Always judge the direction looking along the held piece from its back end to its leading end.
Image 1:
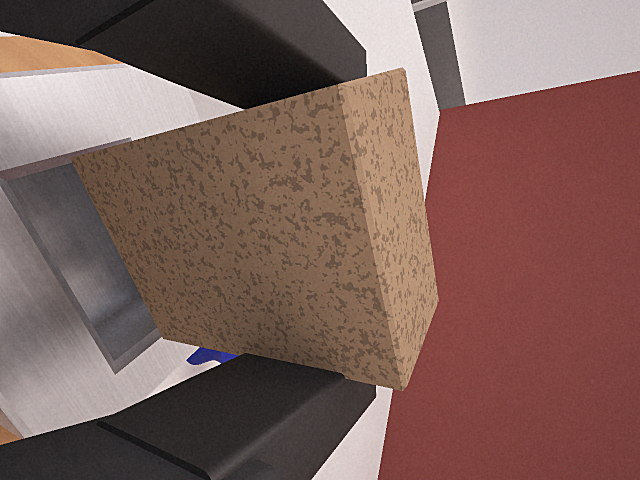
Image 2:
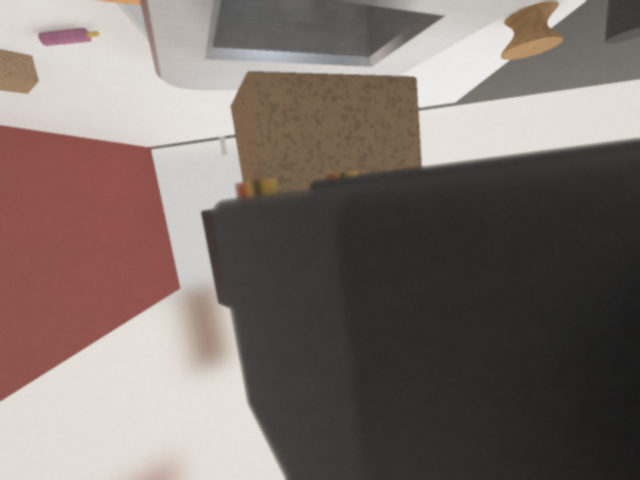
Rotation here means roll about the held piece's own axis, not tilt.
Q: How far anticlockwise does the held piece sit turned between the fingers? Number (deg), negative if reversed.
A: 24

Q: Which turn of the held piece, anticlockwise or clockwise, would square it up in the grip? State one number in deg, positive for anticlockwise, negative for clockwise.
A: -24
